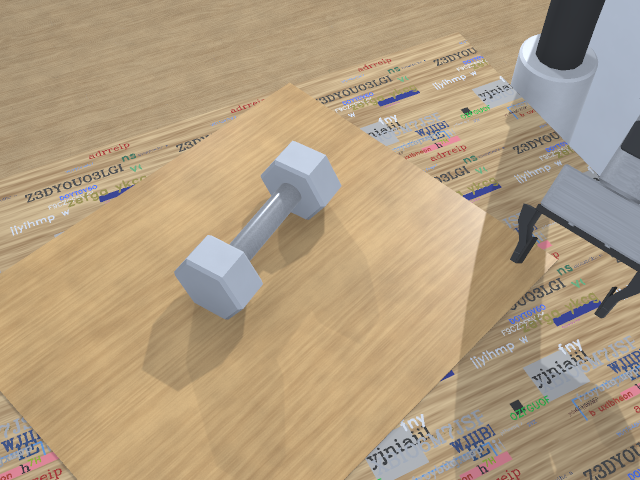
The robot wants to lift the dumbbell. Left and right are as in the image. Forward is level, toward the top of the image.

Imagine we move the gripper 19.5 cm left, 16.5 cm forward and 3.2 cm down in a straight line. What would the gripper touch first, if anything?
Nothing
